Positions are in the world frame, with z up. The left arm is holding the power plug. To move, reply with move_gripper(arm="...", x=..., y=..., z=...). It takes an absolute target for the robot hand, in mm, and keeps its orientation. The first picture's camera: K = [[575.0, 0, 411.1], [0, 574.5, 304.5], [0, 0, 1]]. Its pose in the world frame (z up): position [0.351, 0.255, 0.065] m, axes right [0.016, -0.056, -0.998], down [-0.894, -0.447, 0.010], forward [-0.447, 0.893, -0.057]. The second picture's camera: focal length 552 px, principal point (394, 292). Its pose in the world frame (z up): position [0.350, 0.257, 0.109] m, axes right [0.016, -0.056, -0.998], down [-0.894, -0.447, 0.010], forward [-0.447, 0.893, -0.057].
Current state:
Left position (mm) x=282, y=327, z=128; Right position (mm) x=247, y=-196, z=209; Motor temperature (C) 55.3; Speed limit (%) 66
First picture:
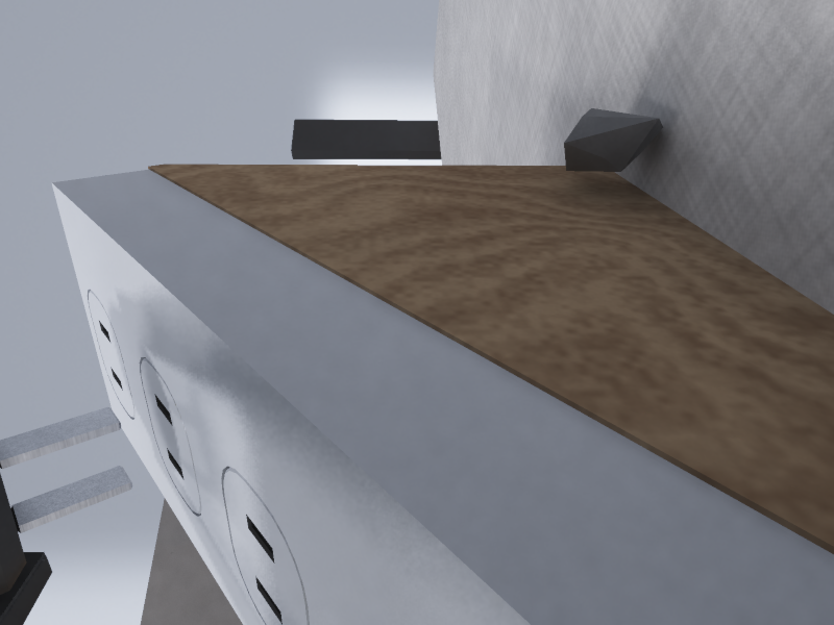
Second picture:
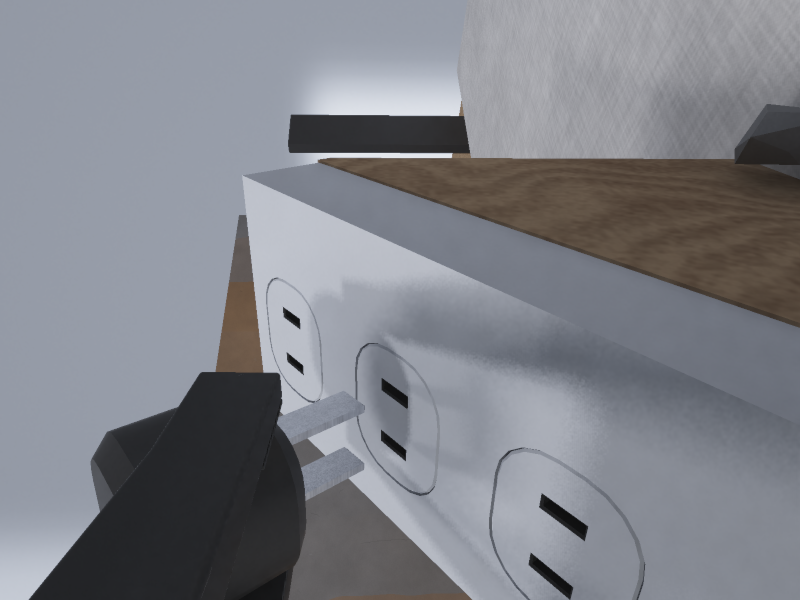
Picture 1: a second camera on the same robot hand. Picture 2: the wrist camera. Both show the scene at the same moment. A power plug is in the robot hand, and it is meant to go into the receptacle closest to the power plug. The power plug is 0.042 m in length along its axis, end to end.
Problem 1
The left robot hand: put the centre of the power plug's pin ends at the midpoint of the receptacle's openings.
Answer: move_gripper(arm="left", x=282, y=330, z=121)

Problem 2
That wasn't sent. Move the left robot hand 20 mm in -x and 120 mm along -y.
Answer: move_gripper(arm="left", x=262, y=207, z=128)
